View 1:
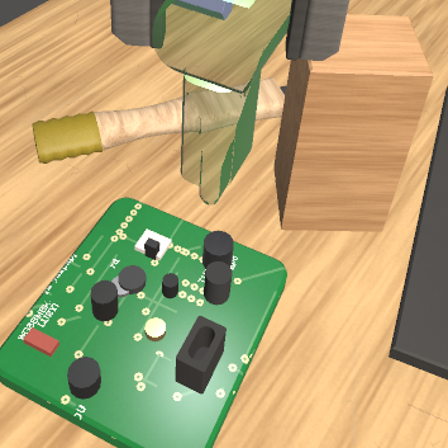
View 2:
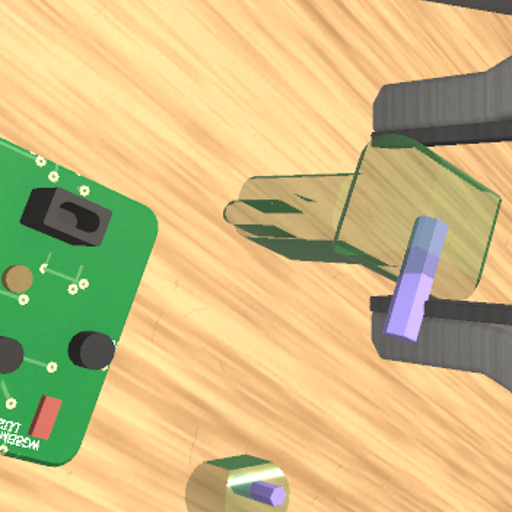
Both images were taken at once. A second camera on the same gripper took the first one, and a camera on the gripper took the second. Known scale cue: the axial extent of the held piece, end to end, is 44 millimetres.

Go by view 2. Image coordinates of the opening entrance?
(79, 217)
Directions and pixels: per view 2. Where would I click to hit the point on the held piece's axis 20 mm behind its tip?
(328, 219)
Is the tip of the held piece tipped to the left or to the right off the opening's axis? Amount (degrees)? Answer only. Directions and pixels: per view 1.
0°
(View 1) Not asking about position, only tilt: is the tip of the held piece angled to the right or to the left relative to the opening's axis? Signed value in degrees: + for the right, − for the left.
0
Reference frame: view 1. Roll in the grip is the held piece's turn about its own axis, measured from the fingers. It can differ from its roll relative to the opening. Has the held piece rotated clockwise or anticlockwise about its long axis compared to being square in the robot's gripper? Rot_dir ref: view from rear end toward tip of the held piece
clockwise
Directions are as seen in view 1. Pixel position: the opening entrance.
(201, 342)
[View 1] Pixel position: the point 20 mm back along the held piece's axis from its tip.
(220, 107)
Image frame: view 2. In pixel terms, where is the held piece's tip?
(239, 218)
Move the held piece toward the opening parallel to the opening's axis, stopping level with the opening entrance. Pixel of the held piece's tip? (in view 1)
(201, 342)
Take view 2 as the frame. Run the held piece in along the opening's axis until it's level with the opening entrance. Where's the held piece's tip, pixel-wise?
(78, 217)
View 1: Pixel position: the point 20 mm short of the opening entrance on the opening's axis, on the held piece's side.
(206, 290)
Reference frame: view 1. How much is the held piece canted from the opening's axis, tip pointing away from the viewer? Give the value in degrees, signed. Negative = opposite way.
0
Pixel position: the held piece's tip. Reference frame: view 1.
(214, 192)
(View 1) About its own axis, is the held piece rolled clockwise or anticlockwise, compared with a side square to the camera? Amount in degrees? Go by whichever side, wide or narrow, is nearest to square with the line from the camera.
22° clockwise
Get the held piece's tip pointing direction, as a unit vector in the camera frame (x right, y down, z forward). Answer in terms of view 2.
[-0.72, -0.01, 0.70]
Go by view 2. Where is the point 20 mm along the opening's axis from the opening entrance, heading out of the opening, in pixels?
(136, 217)
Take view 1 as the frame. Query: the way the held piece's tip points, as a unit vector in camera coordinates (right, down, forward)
[-0.06, 0.78, 0.62]
